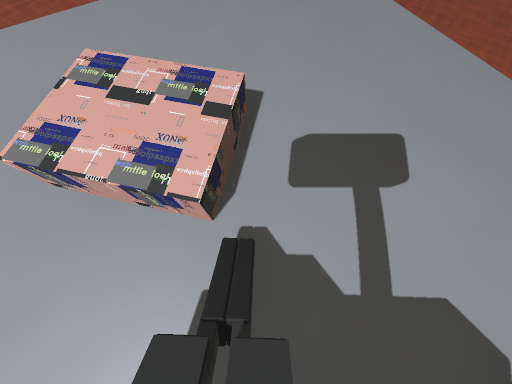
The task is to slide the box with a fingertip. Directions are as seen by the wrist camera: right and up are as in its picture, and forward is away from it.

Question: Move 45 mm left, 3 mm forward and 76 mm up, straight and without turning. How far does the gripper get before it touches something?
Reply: About 19 mm
